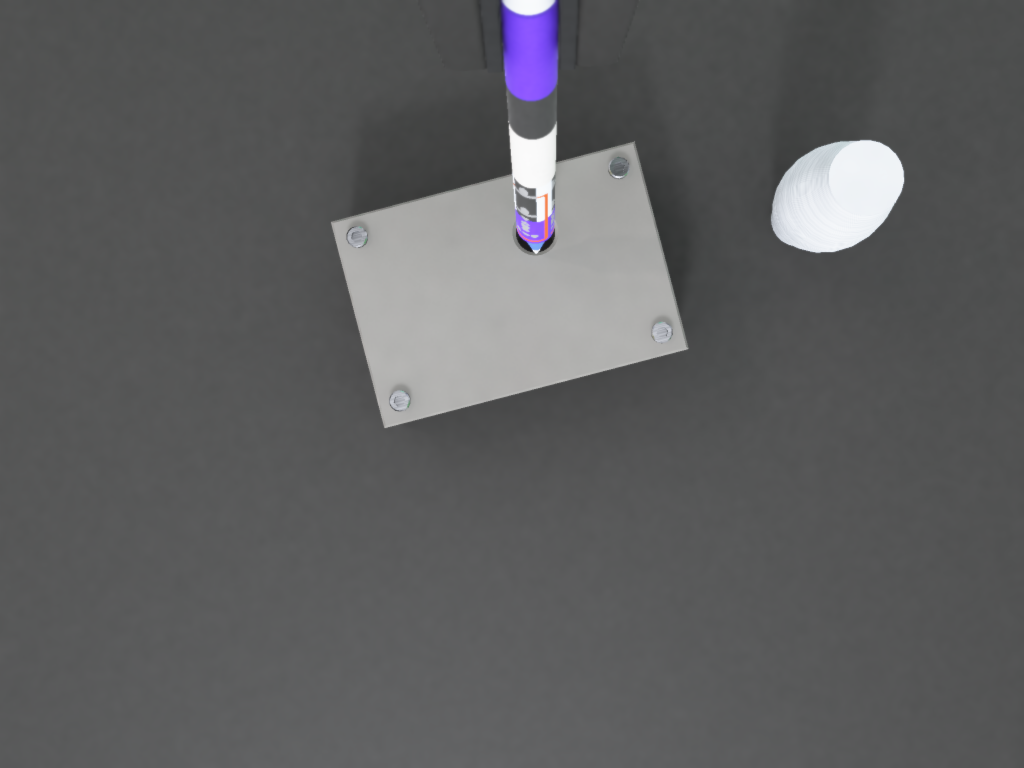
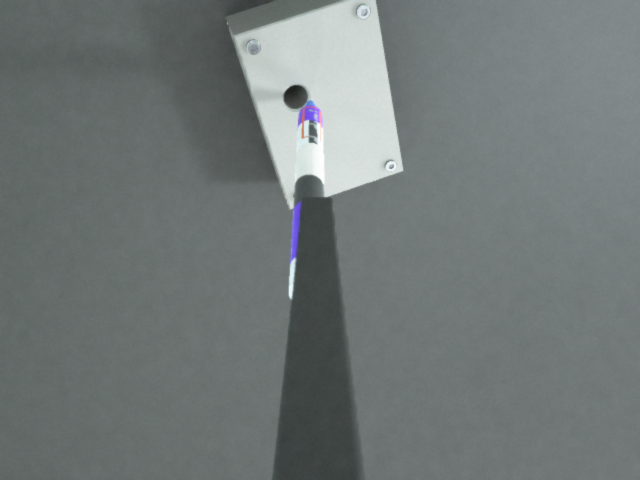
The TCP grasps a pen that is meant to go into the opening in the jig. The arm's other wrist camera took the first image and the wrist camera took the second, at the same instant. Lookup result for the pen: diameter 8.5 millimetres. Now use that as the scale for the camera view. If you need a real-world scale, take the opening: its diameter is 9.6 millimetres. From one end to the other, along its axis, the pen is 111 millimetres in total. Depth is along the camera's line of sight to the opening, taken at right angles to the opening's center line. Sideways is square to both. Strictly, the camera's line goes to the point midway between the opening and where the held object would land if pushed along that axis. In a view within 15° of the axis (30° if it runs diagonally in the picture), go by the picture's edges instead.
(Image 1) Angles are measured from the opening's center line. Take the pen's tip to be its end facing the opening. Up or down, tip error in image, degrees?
Down 14°
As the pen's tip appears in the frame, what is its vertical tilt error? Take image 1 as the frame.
Tip tilted down
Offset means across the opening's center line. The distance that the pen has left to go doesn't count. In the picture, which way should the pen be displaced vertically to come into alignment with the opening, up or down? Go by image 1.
Up
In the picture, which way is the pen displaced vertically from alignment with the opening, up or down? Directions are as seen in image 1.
Down
